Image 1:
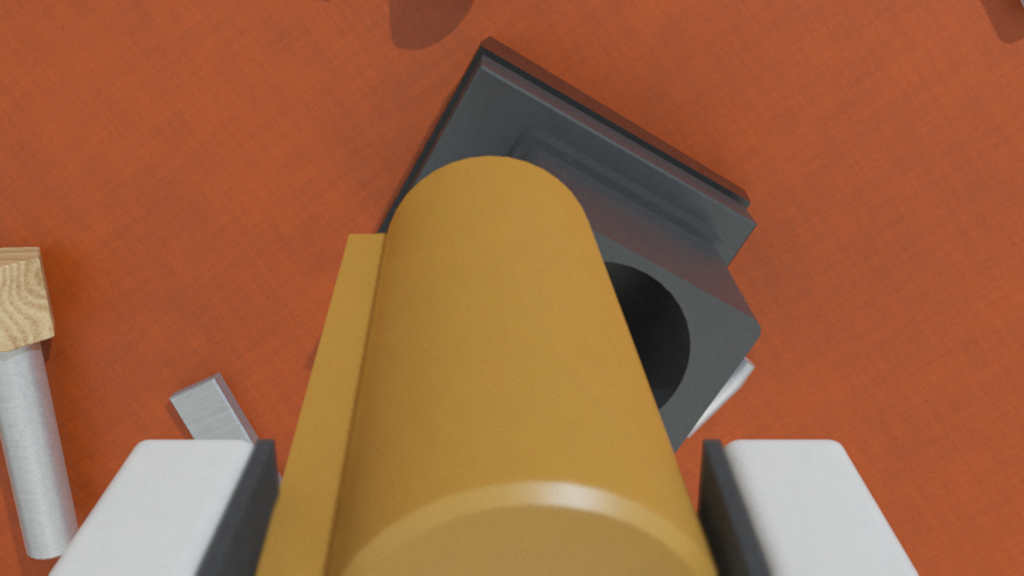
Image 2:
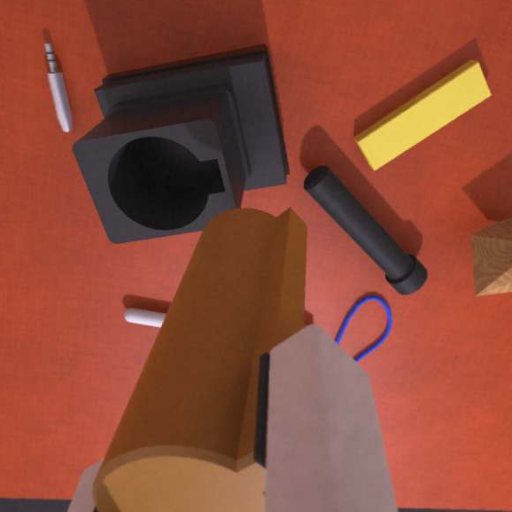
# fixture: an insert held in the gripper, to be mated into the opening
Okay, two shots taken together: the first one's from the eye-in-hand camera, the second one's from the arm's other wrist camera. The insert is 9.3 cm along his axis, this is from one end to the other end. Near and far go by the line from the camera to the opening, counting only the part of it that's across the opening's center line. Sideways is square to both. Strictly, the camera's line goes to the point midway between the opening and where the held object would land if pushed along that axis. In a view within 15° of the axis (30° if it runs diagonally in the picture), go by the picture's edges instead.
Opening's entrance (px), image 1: [595, 350]
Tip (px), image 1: [489, 254]
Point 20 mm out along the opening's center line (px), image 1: [603, 395]
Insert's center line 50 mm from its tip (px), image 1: [503, 405]
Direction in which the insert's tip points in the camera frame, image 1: [-0.05, -0.39, 0.92]
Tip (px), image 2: [248, 251]
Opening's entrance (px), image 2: [158, 185]
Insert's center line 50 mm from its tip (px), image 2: [224, 350]
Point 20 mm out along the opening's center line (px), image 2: [146, 207]
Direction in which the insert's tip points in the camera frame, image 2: [0.04, -0.50, 0.86]
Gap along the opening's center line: 31.4 mm
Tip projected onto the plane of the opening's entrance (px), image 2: [253, 212]
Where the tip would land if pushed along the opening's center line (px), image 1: [492, 200]

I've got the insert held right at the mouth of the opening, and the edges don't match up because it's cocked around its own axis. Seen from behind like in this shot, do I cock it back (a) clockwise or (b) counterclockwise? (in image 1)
a

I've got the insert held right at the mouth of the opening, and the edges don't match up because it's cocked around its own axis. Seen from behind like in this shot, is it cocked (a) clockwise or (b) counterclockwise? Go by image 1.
b

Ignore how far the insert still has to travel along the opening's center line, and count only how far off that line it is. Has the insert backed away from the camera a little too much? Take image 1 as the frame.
No

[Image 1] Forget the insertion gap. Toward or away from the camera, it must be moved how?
Away from the camera

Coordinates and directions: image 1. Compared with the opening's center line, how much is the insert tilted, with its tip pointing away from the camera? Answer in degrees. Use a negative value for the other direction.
-2.0

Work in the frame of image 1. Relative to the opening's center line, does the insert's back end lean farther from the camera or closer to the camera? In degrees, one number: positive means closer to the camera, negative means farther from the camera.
-2.0
